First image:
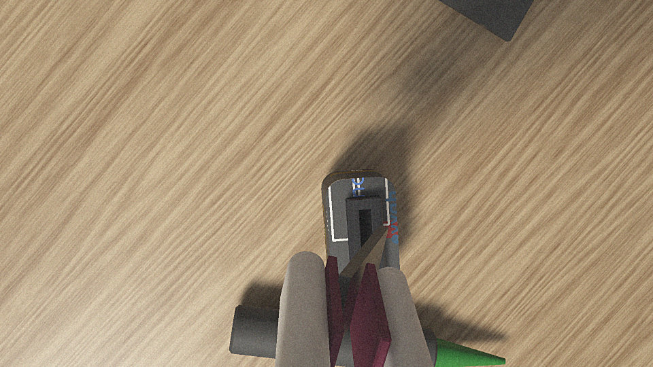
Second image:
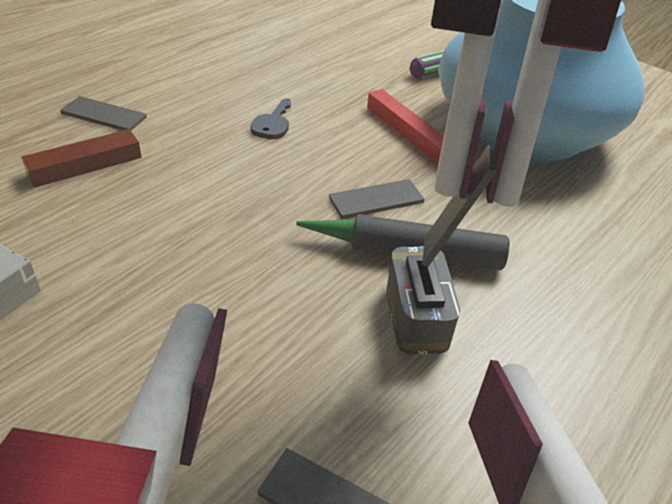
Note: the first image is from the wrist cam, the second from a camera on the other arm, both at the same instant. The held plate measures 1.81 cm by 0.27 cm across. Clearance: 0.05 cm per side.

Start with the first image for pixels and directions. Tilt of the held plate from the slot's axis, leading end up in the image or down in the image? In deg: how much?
Up, 2°

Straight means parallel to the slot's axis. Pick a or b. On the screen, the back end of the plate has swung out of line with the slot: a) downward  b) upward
a

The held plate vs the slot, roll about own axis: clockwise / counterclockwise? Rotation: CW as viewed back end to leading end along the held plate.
Clockwise

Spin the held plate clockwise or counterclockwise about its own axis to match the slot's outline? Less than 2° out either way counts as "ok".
Counterclockwise

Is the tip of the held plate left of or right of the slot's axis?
Right

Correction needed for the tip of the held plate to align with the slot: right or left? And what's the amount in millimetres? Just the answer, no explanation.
Left, 1 mm

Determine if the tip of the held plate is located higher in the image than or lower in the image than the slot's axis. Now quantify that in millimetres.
Lower, 2 mm

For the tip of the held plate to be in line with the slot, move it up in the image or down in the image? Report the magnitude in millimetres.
Up, 2 mm

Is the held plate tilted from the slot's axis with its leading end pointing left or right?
Right
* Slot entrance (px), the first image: [366, 239]
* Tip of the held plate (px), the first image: [377, 255]
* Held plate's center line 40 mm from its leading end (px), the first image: [343, 304]
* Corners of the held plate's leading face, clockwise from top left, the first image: [379, 225], [388, 227], [375, 284], [366, 281]
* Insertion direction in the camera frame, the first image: [-0.08, -0.14, 0.99]
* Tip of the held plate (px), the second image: [426, 252]
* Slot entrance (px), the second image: [425, 277]
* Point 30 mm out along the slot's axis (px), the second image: [438, 218]
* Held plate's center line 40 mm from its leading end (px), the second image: [482, 171]
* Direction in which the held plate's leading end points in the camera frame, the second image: [-0.41, 0.70, 0.59]
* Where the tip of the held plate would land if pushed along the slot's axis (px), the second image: [421, 273]
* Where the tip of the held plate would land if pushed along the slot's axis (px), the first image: [371, 245]

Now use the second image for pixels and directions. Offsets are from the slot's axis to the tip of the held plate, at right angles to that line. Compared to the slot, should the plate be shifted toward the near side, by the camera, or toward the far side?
Toward the near side, 1 mm.

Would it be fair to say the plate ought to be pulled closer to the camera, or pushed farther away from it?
pulled
